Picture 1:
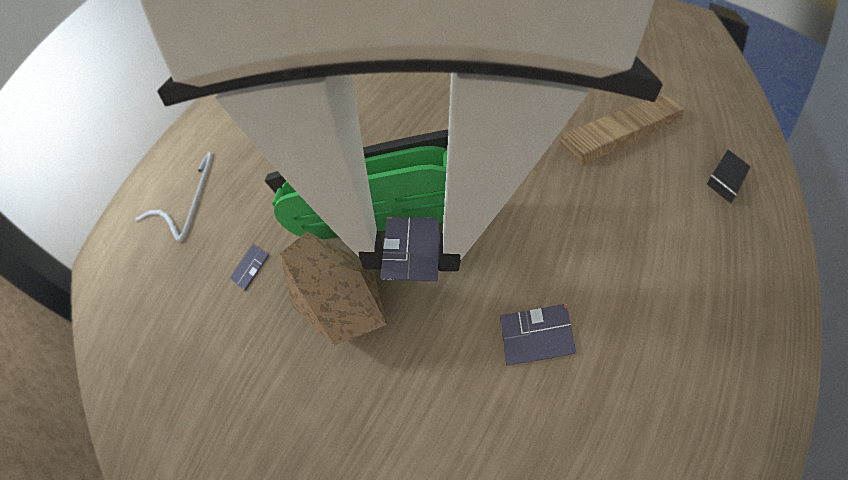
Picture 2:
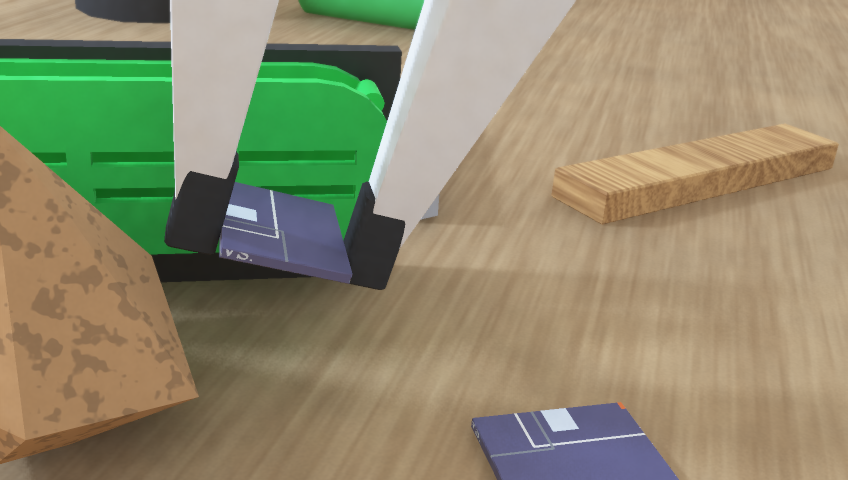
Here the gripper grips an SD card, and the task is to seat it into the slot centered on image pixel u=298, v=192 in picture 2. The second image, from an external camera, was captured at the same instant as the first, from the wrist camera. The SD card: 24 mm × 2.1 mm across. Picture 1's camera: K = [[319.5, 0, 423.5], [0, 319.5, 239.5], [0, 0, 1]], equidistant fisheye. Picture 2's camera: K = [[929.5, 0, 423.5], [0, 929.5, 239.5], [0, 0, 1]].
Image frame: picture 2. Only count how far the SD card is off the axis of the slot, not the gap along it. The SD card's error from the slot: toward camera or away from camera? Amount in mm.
Toward camera, 4 mm.
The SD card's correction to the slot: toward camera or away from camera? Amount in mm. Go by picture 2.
Away from camera, 4 mm.
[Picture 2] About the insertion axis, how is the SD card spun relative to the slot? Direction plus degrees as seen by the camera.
CW 15°
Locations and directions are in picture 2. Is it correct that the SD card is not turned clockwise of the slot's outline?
No
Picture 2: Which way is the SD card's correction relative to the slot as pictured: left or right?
Right
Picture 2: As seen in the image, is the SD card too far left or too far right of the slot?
Too far left
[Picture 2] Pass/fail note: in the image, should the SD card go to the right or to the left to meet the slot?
To the right
